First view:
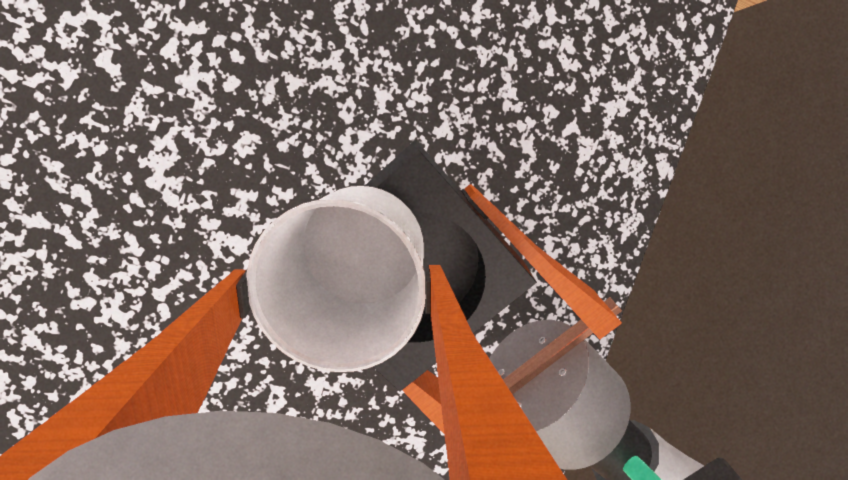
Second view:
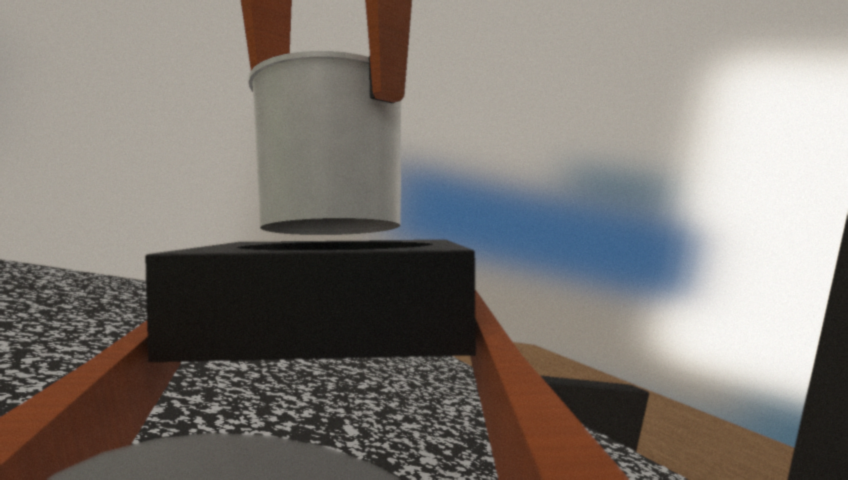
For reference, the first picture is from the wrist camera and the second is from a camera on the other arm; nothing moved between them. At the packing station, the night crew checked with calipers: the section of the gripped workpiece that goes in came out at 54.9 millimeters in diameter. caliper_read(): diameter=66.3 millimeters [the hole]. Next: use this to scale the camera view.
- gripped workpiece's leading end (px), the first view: (362, 246)
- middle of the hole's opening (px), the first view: (415, 280)
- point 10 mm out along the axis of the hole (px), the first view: (416, 288)
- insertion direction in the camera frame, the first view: [-0.05, -0.32, 0.95]
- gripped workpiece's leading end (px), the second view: (331, 227)
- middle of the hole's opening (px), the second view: (337, 245)
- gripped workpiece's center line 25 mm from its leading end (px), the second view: (330, 165)
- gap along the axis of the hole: 5.7 mm
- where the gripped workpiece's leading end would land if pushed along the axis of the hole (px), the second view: (331, 241)
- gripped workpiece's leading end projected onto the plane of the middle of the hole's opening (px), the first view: (363, 242)
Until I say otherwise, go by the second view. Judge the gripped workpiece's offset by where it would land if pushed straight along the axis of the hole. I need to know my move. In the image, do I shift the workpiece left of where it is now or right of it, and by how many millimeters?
Right of it, 2.1 mm
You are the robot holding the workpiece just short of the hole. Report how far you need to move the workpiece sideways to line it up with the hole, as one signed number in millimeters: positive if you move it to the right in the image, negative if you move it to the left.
+2.1 mm
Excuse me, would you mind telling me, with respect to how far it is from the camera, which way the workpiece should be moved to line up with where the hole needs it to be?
Nearer the camera
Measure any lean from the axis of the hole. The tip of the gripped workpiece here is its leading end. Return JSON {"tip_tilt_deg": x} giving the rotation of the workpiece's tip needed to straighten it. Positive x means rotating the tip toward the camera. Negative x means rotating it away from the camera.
{"tip_tilt_deg": -8}
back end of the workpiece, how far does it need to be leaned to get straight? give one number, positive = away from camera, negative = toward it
-8°
